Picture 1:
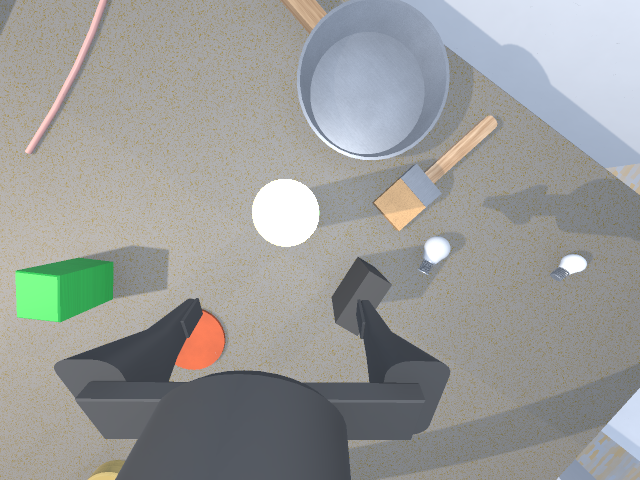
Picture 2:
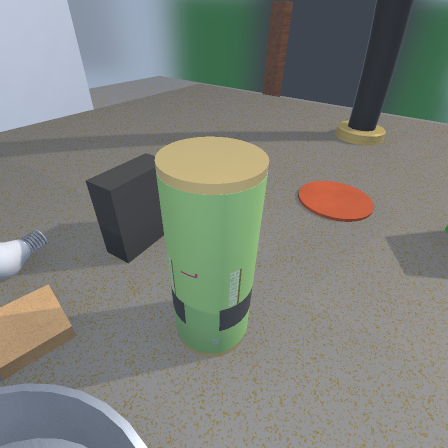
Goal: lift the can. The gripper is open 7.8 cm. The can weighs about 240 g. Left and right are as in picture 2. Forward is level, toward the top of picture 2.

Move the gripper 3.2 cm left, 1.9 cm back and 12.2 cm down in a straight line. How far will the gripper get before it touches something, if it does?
About 9.9 cm
